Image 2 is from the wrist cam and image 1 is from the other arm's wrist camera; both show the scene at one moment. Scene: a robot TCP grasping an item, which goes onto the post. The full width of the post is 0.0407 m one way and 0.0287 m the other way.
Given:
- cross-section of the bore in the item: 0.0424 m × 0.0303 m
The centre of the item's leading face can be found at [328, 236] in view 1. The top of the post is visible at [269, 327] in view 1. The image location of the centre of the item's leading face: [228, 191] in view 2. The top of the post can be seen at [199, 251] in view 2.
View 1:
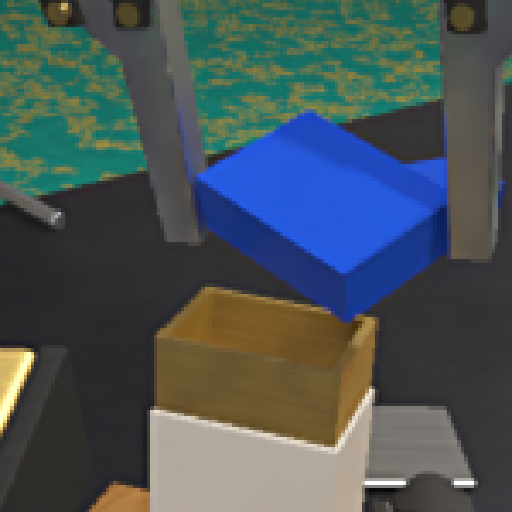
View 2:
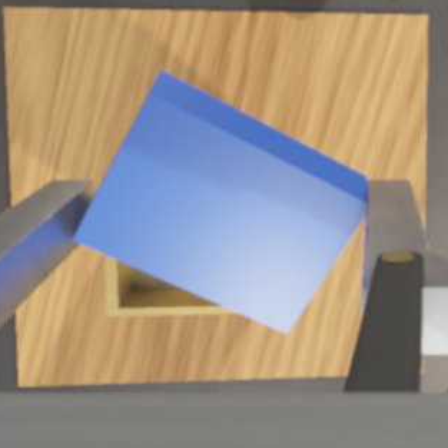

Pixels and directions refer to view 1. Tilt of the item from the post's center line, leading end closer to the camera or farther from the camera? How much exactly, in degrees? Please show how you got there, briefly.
If it were straight, the item would be seen about 69° from end-on
It's seen about 50° from end-on
Its rear end leans 69 - 50 = 19° closer to the camera, so its leading end points farther from the camera
Answer: 19° farther
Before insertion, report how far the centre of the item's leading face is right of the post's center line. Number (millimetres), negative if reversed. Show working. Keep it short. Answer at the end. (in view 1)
Leading end at [328, 236], post at [269, 327]
Gap along the axis ≈ 16.9 mm
Pushed straight on, it lands at [322, 307]
Its miss has a component of 51.7 px right
Scale that way ≈ 4.55 px/mm
Offset = 51.7 / 4.55 = 11.4 mm
Answer: 11.4
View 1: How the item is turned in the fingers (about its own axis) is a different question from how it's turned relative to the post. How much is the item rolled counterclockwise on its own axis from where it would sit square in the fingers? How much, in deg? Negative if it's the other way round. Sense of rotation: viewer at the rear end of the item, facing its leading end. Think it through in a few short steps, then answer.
Across its leading end, its midline runs from [271, 273] to [381, 200]
Square in the fingers, that would run from [308, 286] to [346, 189]
So it's rolled about 32° clockwise
Answer: -32
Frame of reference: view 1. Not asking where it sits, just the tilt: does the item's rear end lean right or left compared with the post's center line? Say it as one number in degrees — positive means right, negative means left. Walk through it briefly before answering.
Leading end at [328, 236]
10 mm back along its center line: [325, 199]
If it were straight, that would be at [331, 192]
The difference has a component of 5.3 px left
At about 4.7 px/mm, that's 5.3 / 4.7 = 1.1 mm
Its rear end leans asin(1.1 / 10) = 6° that way, so its leading end points right
Answer: -6
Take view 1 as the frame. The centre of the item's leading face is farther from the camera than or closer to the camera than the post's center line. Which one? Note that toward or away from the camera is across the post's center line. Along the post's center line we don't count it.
Farther
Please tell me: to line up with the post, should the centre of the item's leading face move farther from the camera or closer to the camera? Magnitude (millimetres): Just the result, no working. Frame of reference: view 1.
12.5 mm closer
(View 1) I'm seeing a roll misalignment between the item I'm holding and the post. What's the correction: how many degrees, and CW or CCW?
29° CCW
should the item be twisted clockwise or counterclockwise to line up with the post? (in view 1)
counterclockwise
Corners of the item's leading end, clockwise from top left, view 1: [203, 226], [312, 159], [456, 246], [346, 324]
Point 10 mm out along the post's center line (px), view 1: [271, 285]
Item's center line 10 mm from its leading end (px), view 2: [225, 214]
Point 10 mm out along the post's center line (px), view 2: [195, 259]
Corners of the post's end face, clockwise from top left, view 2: [103, 187], [291, 186], [292, 312], [106, 316]
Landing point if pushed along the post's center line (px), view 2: [232, 182]
